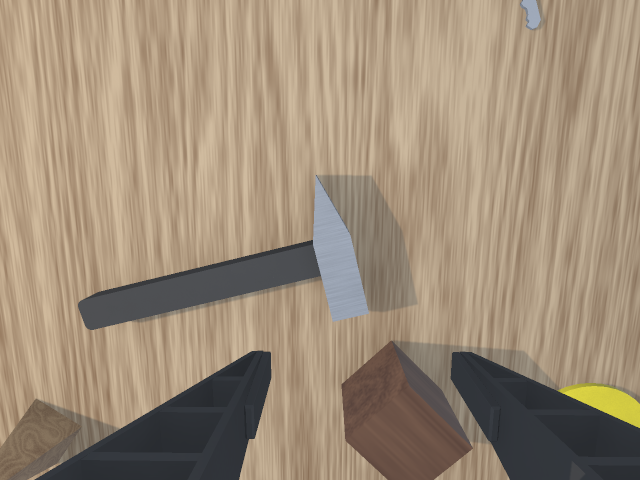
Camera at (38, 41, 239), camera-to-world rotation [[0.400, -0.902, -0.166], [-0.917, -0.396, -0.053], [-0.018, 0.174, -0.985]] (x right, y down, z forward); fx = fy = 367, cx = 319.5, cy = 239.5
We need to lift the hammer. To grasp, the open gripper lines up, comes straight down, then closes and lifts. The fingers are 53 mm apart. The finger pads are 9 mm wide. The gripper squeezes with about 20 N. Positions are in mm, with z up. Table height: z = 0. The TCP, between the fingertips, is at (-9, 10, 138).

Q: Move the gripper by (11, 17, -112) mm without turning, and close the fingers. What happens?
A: The fingers miss it, and close on air.
